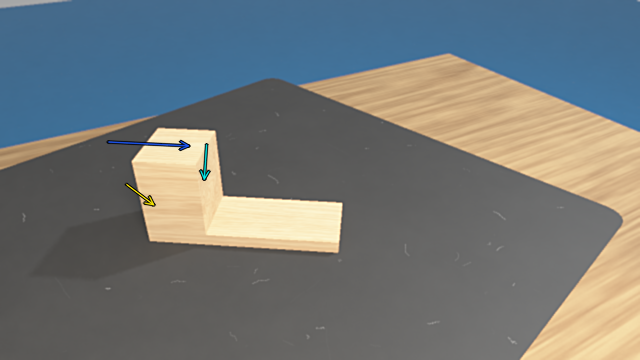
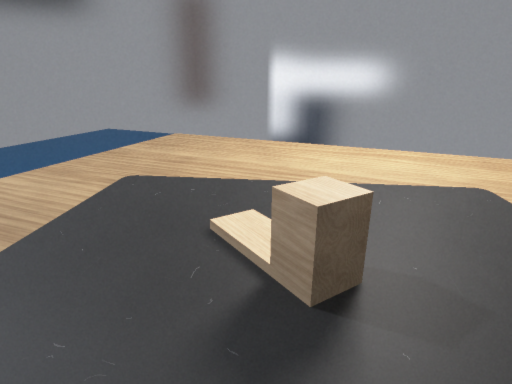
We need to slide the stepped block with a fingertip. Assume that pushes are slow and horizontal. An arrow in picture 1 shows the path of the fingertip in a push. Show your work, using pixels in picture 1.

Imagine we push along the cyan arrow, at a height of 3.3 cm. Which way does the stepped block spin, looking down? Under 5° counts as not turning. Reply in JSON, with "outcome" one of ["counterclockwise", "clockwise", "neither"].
Center of mass: [204, 194]
Path: [206, 144] to [204, 178]
The line of the push goes through the center of mass.
That leaves almost no lever to turn it.
Answer: {"outcome": "neither"}
